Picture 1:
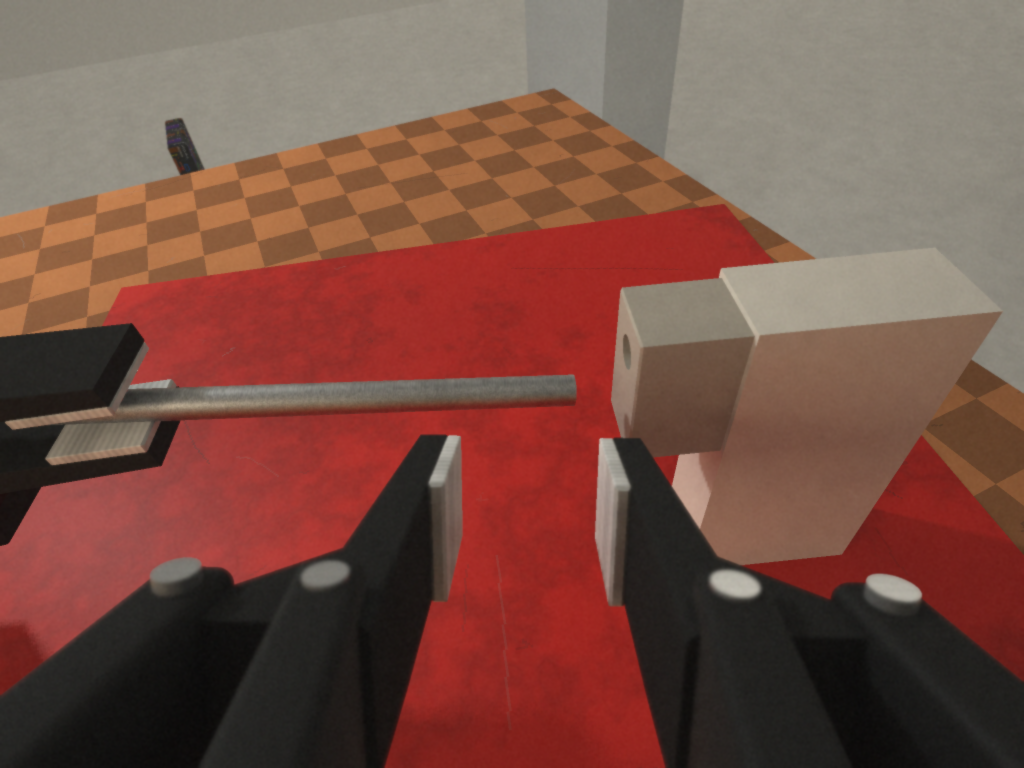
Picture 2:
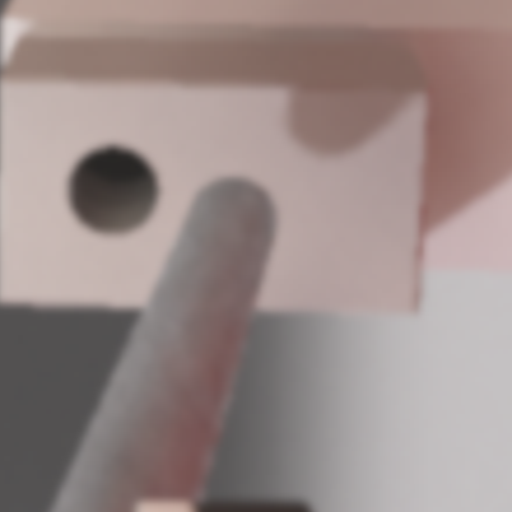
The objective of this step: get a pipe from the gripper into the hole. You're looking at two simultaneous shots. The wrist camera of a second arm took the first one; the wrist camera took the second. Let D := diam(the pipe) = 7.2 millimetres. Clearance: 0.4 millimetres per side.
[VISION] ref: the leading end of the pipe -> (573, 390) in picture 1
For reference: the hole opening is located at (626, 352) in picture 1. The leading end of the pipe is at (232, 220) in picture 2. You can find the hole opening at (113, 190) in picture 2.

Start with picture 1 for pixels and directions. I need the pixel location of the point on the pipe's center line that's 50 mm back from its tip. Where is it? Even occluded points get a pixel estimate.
(351, 397)

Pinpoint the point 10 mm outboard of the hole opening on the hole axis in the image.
(581, 356)

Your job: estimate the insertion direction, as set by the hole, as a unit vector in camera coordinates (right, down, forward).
[0.99, -0.10, 0.02]

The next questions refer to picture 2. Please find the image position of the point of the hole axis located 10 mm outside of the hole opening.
(109, 217)

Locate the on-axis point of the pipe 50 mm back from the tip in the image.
(166, 402)

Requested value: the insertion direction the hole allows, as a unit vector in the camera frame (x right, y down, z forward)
[0.09, -0.25, 0.96]

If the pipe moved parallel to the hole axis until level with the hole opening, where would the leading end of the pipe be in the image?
(230, 189)

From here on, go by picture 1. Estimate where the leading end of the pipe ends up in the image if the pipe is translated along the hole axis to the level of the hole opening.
(623, 385)

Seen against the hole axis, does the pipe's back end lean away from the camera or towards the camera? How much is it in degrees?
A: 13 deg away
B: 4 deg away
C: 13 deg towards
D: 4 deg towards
D

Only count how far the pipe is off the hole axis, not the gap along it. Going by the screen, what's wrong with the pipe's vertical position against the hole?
It's low

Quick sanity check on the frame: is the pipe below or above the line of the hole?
Below

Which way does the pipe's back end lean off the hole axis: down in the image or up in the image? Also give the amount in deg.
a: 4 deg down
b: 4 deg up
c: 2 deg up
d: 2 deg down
b

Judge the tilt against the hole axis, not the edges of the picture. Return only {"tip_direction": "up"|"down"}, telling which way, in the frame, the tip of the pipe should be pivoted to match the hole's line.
{"tip_direction": "up"}

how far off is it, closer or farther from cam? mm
farther, 7 mm

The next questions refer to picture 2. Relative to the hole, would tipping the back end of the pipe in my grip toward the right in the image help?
Yes
